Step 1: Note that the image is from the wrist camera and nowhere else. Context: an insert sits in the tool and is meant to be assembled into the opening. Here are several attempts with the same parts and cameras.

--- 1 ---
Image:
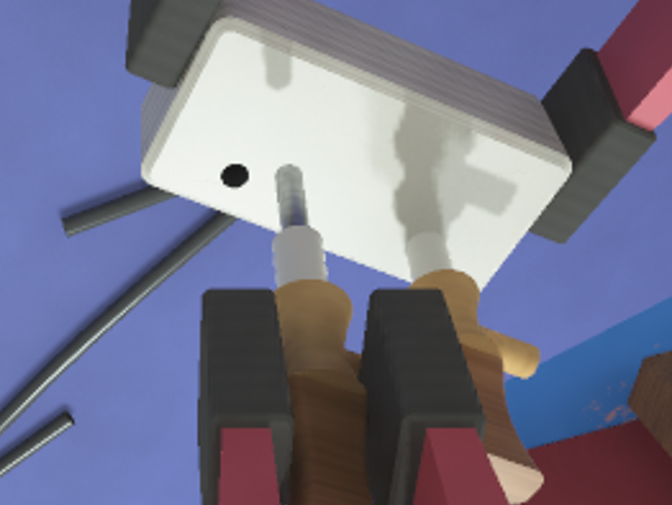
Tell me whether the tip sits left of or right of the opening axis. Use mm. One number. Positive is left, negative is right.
-7
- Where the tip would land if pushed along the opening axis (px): (280, 130)

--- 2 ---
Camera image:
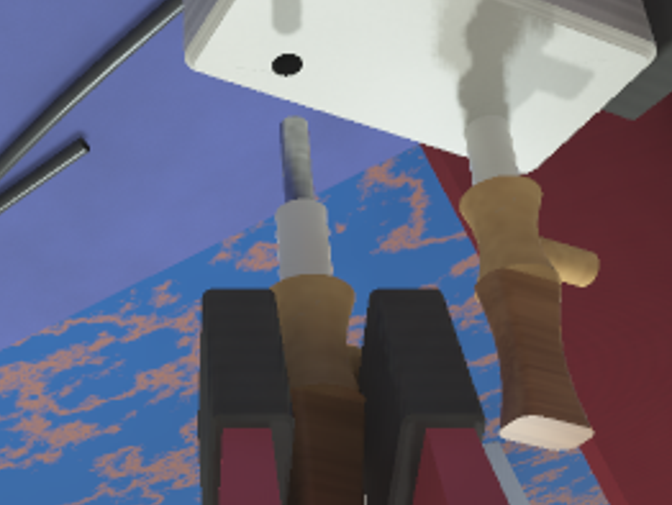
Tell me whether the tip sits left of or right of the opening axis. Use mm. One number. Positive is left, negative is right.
0
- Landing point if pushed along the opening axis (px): (288, 65)

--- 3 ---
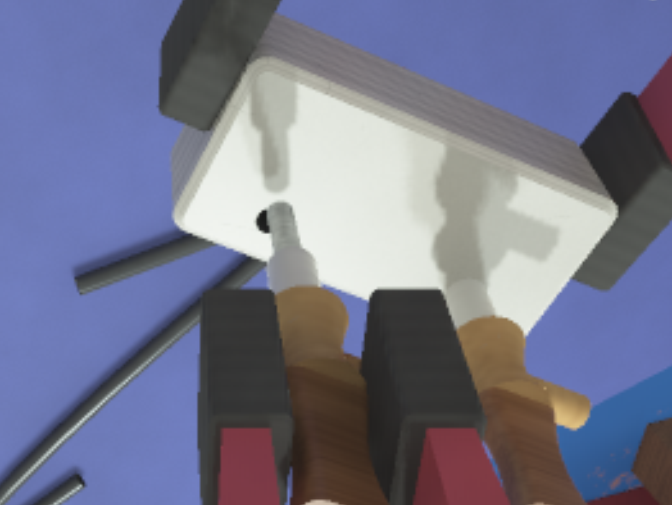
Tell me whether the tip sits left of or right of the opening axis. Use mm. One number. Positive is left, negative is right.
-1
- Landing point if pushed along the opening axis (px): (277, 198)

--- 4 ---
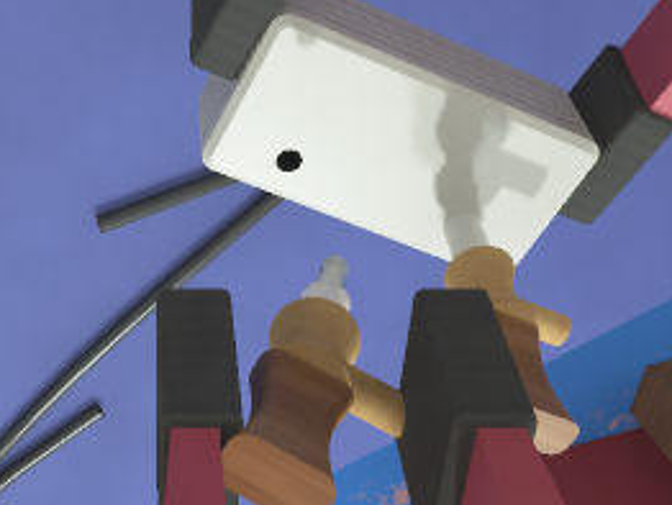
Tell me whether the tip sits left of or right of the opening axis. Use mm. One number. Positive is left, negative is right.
-4
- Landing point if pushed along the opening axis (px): (312, 159)

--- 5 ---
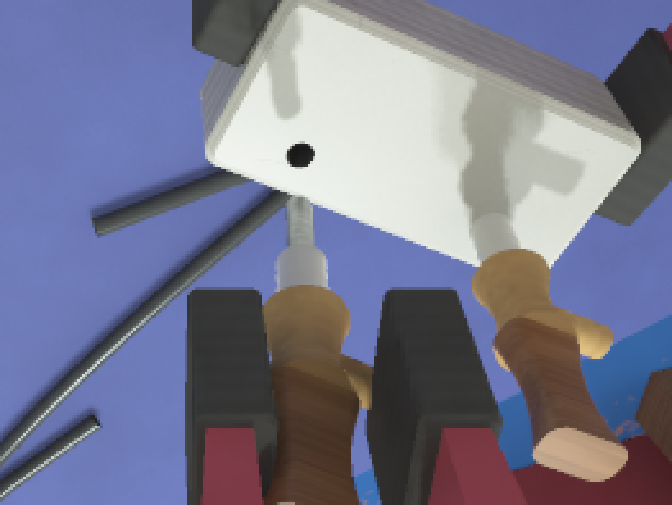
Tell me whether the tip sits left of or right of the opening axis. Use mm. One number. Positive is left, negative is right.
2
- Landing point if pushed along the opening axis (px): (290, 161)
